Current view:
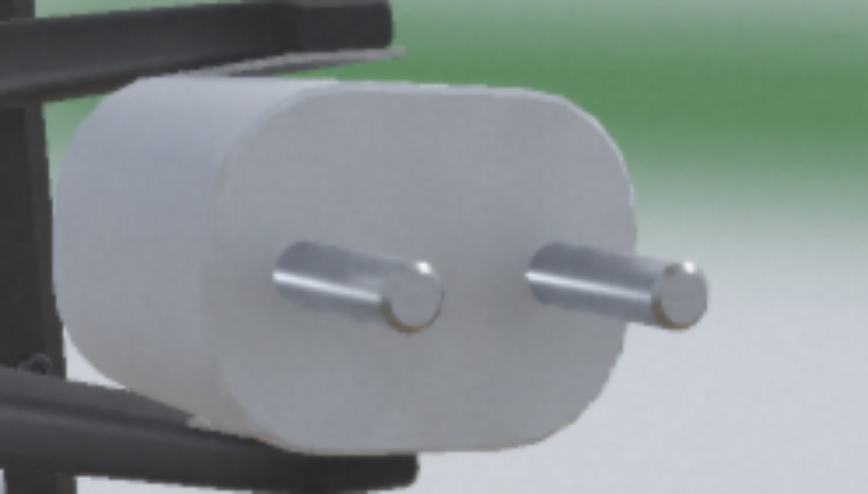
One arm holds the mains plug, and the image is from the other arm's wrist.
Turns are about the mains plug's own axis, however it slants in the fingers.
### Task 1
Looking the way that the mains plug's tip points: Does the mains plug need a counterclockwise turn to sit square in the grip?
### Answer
no
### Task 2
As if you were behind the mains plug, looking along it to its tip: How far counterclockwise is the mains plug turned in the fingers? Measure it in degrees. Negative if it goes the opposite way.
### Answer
5
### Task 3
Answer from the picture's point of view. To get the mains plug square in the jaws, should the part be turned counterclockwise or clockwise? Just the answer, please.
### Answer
counterclockwise
